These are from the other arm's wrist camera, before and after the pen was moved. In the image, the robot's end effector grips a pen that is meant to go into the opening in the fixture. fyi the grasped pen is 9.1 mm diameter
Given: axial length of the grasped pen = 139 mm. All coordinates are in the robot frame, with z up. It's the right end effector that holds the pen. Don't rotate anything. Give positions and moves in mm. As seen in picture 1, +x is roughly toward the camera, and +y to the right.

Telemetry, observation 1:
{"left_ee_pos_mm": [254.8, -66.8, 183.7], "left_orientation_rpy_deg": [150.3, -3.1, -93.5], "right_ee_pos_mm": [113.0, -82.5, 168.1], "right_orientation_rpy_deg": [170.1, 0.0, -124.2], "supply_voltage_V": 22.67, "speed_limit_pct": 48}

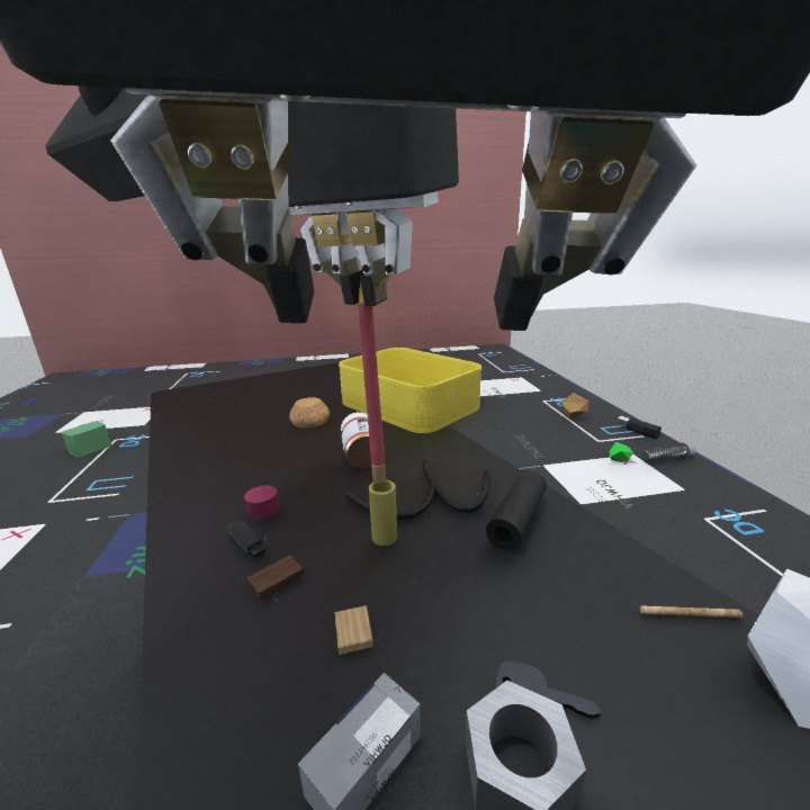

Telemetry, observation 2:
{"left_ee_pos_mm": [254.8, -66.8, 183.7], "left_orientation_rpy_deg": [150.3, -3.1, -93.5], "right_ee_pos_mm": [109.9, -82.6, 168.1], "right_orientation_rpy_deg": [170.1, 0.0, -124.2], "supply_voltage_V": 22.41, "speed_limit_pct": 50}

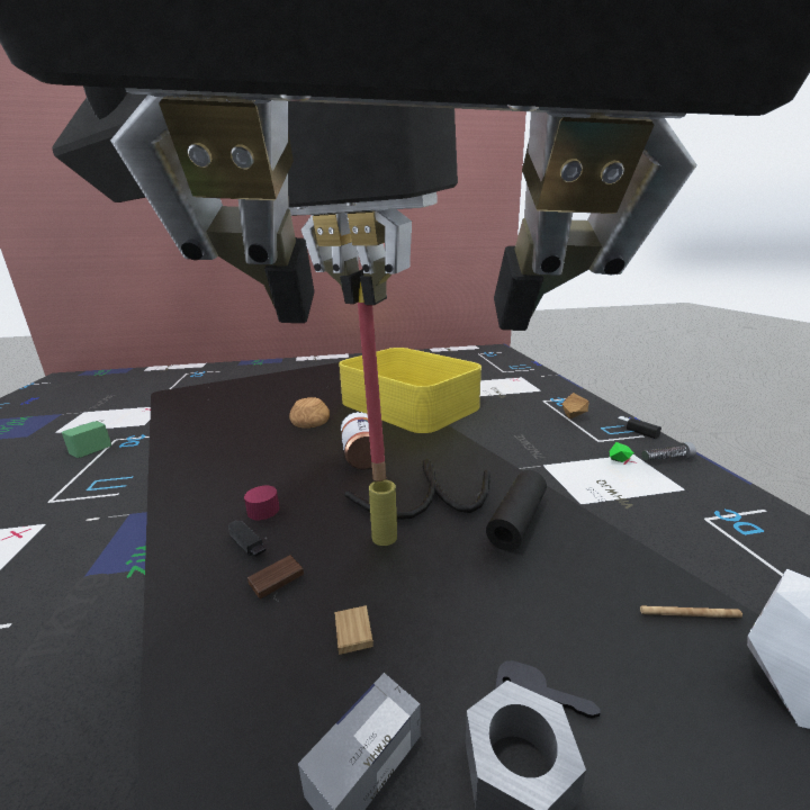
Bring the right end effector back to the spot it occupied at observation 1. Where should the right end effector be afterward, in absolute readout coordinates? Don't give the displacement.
[113.0, -82.5, 168.1]
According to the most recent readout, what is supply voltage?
22.41 V
